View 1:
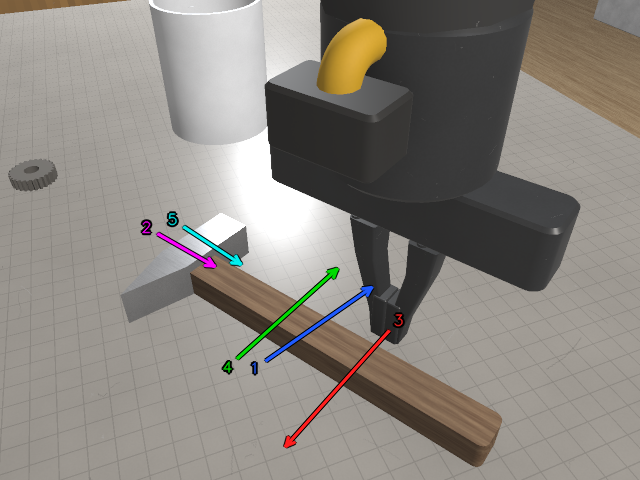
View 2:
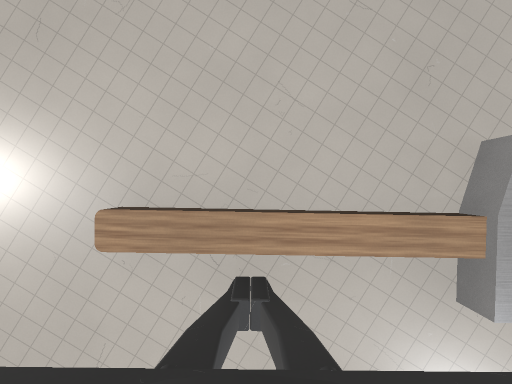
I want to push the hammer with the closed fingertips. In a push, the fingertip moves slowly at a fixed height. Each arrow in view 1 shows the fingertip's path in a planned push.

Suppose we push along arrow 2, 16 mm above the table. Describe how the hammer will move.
It slides along with almost no turn.

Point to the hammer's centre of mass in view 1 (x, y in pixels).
(209, 269)
